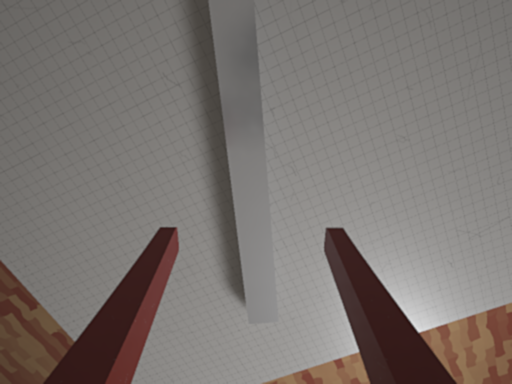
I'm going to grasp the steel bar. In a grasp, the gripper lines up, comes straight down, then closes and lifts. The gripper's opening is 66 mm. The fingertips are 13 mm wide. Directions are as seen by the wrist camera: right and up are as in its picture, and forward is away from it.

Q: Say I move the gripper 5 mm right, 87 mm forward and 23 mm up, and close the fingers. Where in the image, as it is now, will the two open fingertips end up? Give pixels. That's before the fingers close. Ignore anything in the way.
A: [214, 188] and [306, 189]

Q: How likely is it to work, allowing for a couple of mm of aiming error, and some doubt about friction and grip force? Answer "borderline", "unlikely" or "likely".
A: likely

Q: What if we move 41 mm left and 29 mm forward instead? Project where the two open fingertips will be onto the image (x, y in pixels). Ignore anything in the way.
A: [114, 230] and [237, 230]

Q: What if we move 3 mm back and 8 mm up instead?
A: [176, 219] and [326, 220]
